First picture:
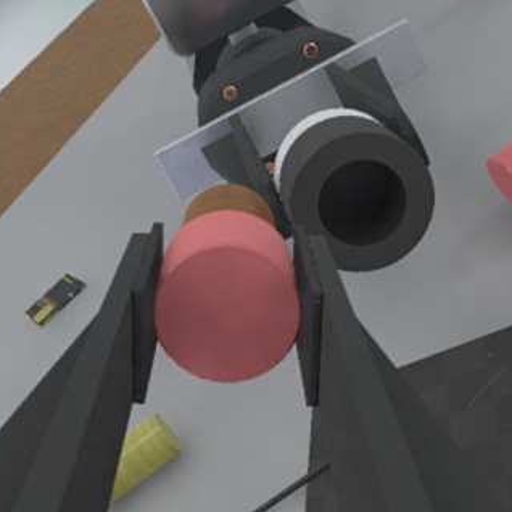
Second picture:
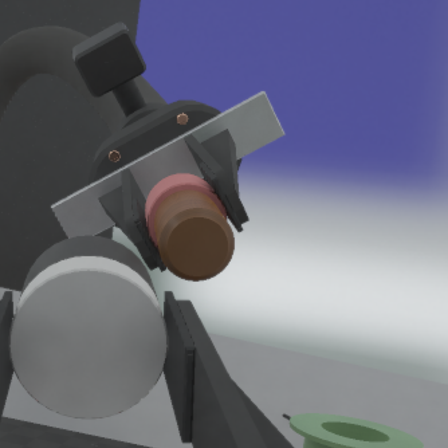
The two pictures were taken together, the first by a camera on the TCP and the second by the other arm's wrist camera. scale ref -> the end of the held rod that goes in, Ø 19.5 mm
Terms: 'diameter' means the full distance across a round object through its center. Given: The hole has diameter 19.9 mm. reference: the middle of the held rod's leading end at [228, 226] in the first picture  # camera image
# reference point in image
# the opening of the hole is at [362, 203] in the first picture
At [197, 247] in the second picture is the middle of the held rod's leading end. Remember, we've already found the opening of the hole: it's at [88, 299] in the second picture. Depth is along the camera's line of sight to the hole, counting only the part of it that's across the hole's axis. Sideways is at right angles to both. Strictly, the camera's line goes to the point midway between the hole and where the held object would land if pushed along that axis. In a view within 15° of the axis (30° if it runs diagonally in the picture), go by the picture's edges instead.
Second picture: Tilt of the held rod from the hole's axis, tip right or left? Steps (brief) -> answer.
Tip at [197, 247]
50 mm back along its center line: [182, 210]
If it were straight, that would be at [175, 214]
The difference has a component of 7.6 px right
At about 3.14 px/mm, that's 7.6 / 3.14 = 2.4 mm
Its tail end leans asin(2.4 / 50) = 3° that way, so its tip points left
=> Left
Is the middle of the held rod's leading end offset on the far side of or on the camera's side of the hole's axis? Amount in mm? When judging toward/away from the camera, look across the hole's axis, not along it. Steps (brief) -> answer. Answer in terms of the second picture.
The second picture: tip at [197, 247], hole at [88, 299]
The first picture: tip at [228, 226], hole at [362, 203]
Let g be the gap along the axis, d the offset away from the second picture's camera, and s the offset to the right in the second picture
s ≈ 30.1 mm
In the second picture it looks 13.4 mm out along the axis: 0.28 g - 0.92 d + 0.28 s = 13.4
In the first picture it looks -13.2 mm out along the axis: 0.31 g + 0.84 d - 0.43 s = -13.2
Solving: g = 7.6 mm, d = -3.1 mm
=> 3.1 mm to the camera's side
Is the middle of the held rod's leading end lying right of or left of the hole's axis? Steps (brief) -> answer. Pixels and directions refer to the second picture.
Tip at [197, 247], hole at [88, 299]
Gap along the axis ≈ 7.9 mm
Pushed straight in, it lands at [202, 253]
Its miss has a component of 122.1 px right
Scale that way ≈ 4.06 px/mm
Offset = 122.1 / 4.06 = 30.1 mm
=> Right
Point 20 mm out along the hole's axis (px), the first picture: [381, 228]
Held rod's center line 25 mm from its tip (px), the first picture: [228, 263]
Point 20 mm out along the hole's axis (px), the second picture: [88, 279]
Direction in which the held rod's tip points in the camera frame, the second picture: [-0.04, 0.27, -0.96]
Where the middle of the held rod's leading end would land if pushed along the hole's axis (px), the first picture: [227, 216]
